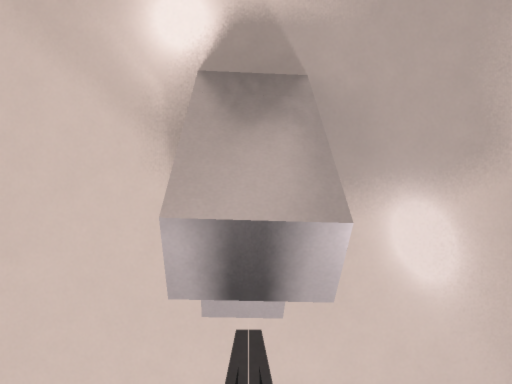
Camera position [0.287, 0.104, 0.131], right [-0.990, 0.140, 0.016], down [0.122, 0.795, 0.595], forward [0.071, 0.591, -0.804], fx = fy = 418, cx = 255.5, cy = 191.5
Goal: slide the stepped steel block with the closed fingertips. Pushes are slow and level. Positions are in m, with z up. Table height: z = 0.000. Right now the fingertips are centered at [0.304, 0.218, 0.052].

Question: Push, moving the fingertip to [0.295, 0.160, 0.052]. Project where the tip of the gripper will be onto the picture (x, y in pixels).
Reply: [250, 184]

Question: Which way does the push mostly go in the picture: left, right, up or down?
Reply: up

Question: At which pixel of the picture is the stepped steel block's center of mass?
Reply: [248, 203]

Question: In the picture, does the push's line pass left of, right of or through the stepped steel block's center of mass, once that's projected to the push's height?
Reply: Through it

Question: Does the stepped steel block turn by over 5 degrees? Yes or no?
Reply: No

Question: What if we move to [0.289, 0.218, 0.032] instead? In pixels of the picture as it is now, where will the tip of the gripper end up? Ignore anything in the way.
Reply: [290, 284]

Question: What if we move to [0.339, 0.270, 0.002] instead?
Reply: [193, 317]

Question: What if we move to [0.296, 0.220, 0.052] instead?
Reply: [273, 337]

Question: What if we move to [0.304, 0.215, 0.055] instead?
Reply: [247, 339]

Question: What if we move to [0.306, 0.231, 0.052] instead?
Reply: [248, 360]

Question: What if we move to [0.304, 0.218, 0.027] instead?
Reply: [248, 277]

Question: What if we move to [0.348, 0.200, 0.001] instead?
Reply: [131, 209]
